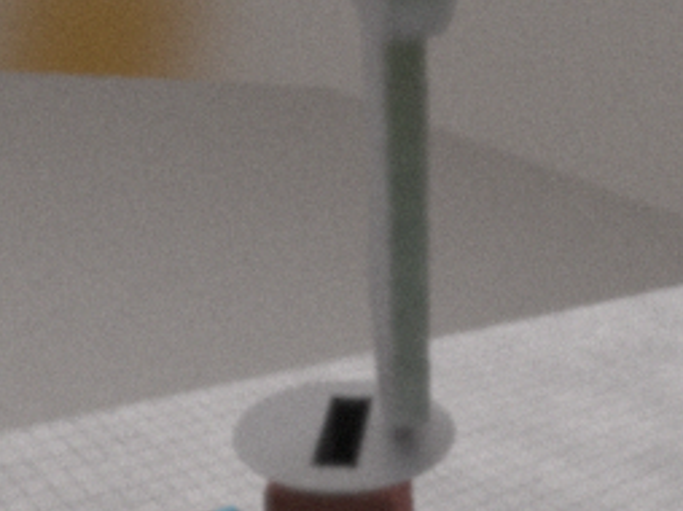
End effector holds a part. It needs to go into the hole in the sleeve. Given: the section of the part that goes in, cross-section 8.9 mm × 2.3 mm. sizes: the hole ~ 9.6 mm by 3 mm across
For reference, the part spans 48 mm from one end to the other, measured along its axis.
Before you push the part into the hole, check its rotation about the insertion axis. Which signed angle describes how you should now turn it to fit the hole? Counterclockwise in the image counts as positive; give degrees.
-16°
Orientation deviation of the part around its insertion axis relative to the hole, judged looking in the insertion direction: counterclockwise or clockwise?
counterclockwise
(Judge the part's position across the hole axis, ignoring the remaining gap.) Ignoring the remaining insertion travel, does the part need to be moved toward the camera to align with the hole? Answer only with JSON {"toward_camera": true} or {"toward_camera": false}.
{"toward_camera": true}
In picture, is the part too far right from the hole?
Yes
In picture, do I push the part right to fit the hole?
No
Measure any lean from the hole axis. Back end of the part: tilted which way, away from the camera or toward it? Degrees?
Toward the camera, 18°
